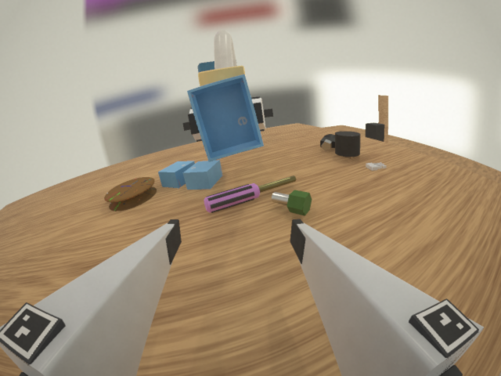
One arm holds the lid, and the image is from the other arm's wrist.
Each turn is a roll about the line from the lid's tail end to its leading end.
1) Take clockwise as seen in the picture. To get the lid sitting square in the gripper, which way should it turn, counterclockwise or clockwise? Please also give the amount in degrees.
Clockwise, 7.0°
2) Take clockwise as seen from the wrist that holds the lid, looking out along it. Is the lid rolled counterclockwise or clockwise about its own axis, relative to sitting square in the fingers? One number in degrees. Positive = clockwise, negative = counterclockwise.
7.0
